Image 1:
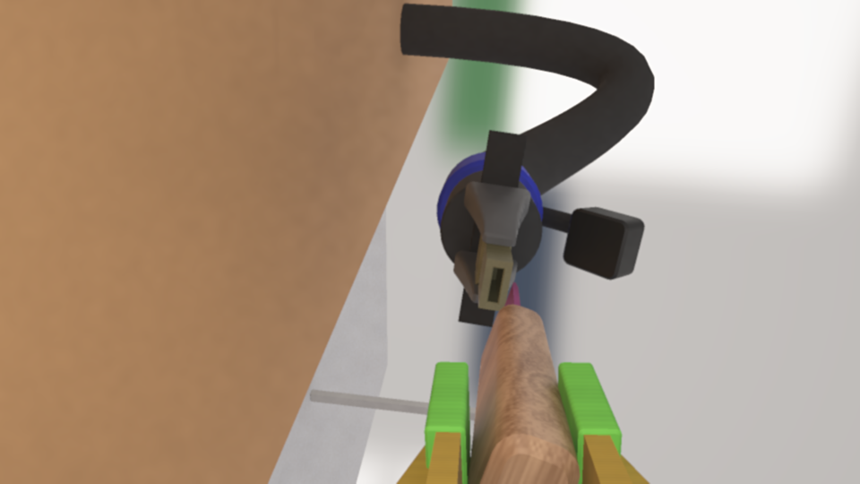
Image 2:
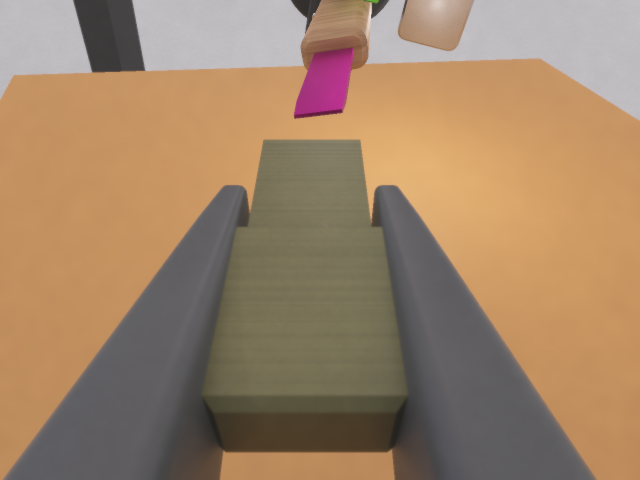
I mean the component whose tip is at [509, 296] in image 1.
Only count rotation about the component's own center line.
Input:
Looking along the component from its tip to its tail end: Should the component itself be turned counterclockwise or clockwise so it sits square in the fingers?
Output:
clockwise
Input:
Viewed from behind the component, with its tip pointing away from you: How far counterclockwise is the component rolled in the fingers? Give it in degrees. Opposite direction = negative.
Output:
-21
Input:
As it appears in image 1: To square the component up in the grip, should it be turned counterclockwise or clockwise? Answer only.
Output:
counterclockwise
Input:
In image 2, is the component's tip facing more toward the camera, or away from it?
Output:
toward
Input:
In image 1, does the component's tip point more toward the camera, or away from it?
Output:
away
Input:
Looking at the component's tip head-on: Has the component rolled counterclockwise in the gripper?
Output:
yes
